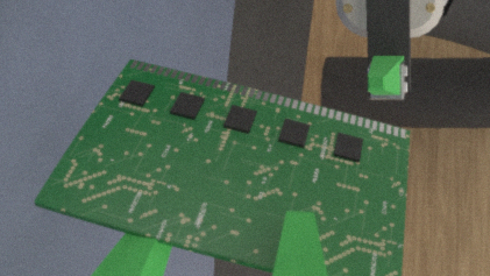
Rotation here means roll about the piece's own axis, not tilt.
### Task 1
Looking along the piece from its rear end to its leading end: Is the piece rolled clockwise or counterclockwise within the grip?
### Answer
Clockwise
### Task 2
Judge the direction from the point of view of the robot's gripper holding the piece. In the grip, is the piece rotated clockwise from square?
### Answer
Yes
